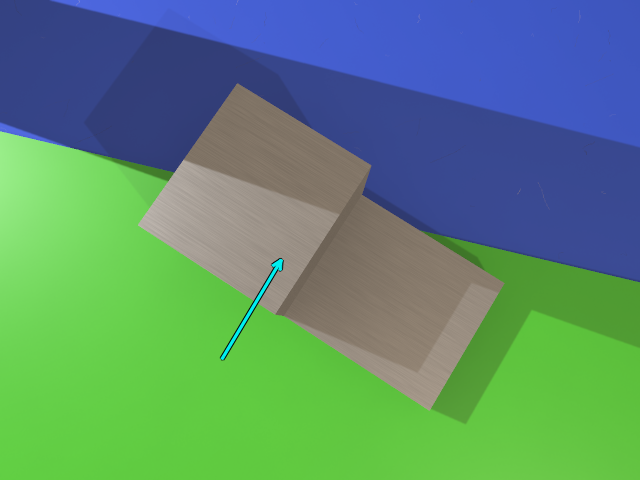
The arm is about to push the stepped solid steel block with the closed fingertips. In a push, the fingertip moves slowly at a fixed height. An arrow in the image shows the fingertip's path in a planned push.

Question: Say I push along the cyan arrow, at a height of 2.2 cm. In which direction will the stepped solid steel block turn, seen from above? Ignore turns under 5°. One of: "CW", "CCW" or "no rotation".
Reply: no rotation
